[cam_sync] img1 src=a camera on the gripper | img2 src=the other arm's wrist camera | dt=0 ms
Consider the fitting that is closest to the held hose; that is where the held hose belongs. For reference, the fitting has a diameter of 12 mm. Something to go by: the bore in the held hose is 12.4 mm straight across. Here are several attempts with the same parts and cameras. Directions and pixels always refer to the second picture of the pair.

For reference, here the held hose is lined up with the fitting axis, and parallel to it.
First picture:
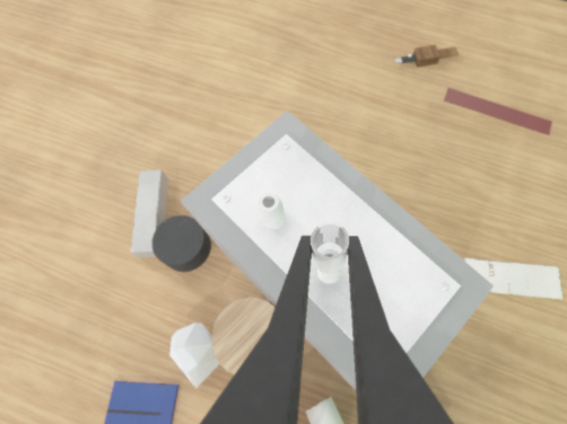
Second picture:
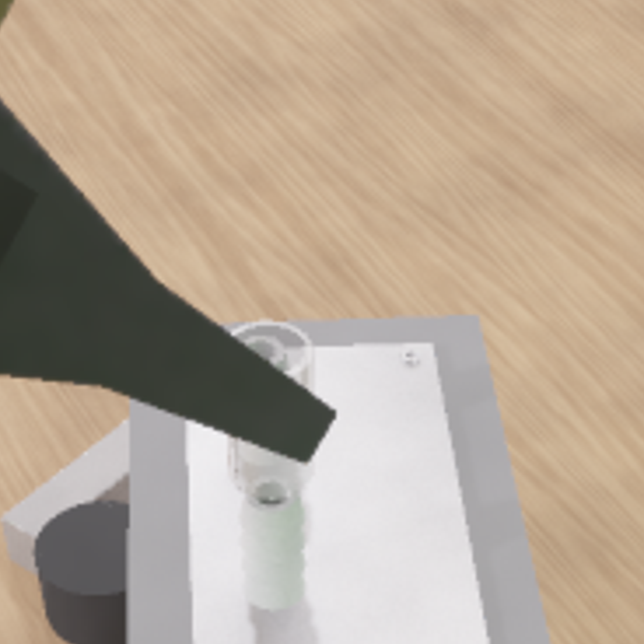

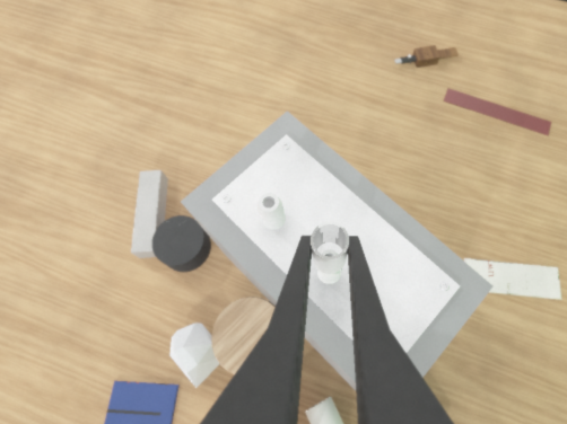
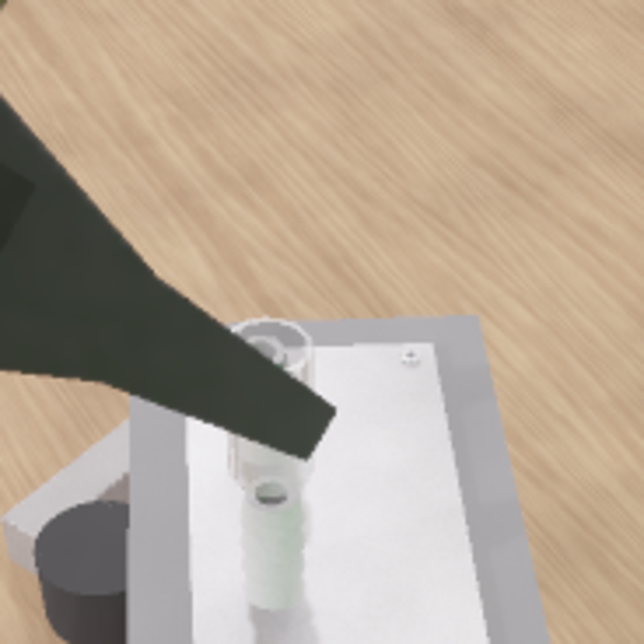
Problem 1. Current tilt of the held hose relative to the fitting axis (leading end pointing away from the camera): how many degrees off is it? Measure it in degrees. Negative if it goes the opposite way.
0.0

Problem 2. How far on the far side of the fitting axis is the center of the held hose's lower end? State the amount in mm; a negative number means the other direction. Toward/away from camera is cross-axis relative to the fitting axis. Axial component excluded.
0.0

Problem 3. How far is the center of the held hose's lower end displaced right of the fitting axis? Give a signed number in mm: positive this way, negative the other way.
0.0

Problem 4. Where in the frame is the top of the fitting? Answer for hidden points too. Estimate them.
(271, 493)

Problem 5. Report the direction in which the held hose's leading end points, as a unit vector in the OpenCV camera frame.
[-0.03, 0.62, 0.79]

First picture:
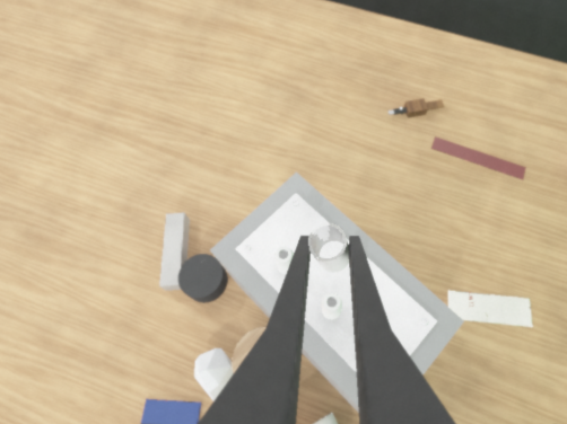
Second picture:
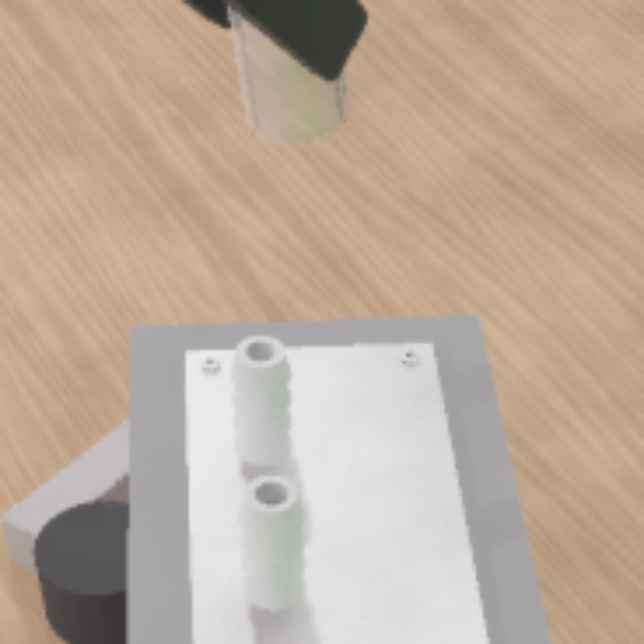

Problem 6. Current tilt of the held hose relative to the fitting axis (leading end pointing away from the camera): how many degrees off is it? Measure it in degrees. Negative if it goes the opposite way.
-1.2

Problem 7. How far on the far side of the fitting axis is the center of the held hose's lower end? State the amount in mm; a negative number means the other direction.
5.2

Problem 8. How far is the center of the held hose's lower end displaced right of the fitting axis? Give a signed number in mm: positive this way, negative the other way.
5.2

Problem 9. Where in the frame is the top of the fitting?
(271, 493)

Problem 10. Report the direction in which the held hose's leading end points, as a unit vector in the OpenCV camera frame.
[0.10, 0.63, 0.77]

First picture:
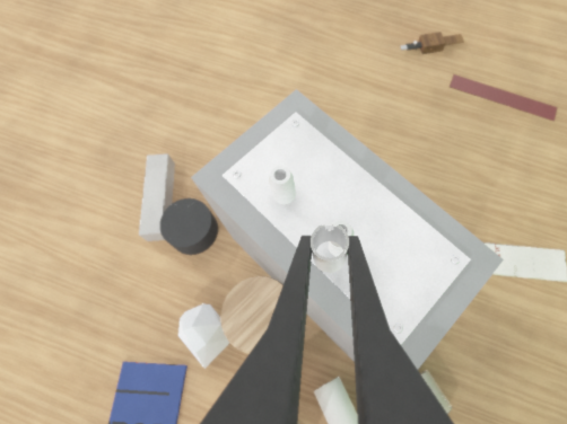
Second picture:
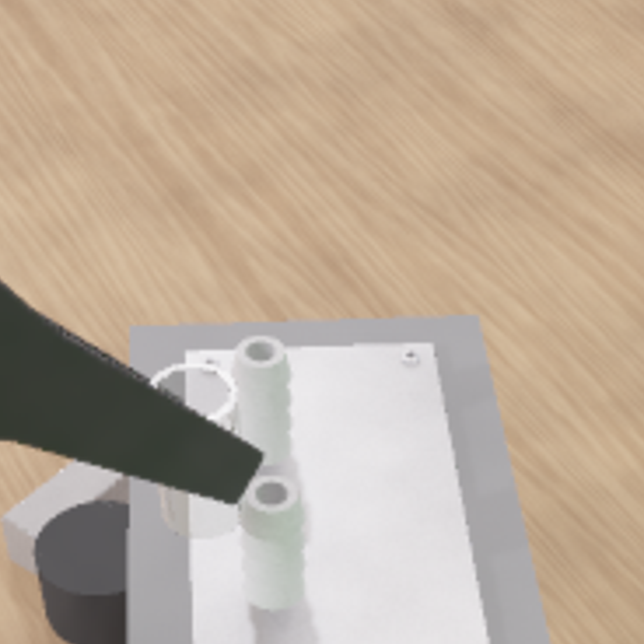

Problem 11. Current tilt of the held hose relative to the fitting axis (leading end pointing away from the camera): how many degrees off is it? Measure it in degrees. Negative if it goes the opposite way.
1.5

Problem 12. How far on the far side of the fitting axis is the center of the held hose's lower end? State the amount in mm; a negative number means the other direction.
-4.1

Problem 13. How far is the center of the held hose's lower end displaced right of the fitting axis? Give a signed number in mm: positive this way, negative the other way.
-11.7

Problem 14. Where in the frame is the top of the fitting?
(271, 493)

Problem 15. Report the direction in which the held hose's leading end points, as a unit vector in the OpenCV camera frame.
[0.00, 0.60, 0.80]

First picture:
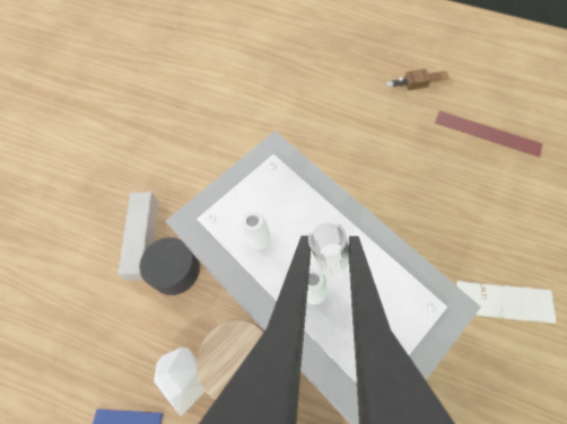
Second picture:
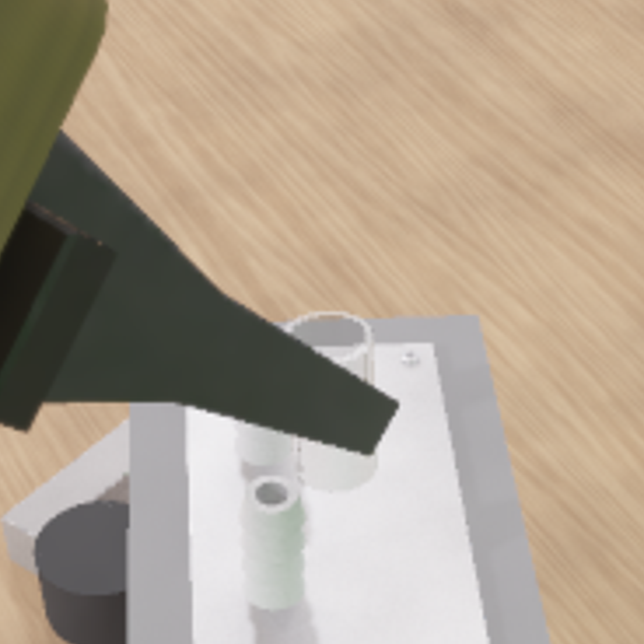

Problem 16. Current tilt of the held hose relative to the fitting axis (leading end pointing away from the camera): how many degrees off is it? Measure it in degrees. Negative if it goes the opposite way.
-3.3

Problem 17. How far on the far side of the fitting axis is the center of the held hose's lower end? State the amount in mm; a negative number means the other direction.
-0.7

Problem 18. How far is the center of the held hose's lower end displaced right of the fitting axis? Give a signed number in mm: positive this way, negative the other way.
11.2

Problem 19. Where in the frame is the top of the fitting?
(271, 493)

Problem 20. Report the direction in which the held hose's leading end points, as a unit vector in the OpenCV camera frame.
[0.04, 0.66, 0.75]

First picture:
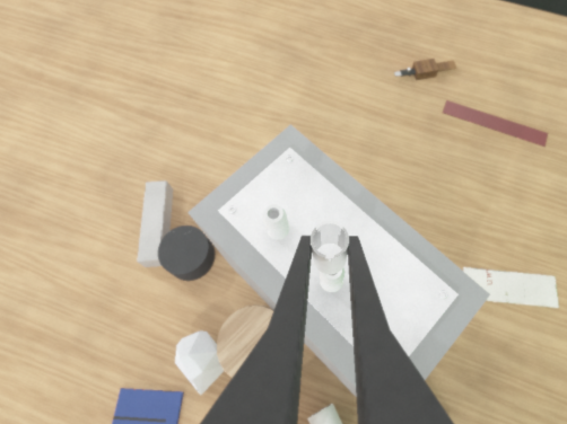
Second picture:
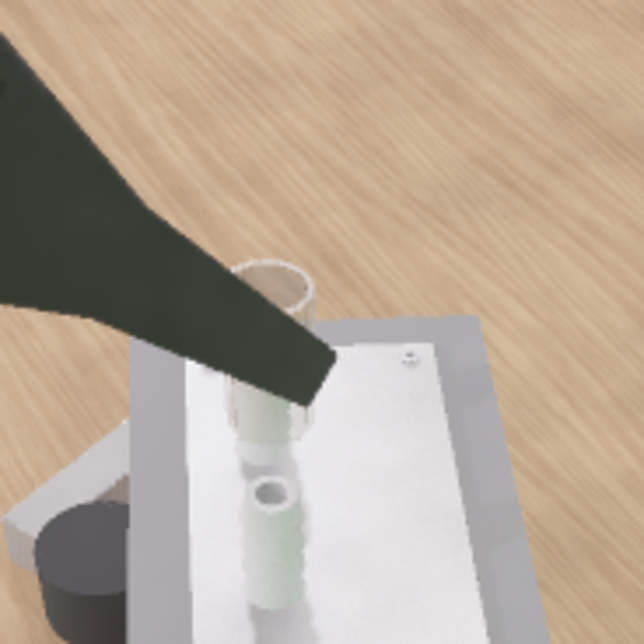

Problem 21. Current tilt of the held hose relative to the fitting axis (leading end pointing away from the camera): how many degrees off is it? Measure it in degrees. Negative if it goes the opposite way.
-0.5

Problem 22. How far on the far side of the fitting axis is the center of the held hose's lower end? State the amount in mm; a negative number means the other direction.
1.8

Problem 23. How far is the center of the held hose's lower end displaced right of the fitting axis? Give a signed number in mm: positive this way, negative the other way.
0.2

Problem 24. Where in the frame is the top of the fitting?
(271, 493)

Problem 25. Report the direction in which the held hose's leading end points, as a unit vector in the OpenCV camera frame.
[-0.03, 0.62, 0.78]
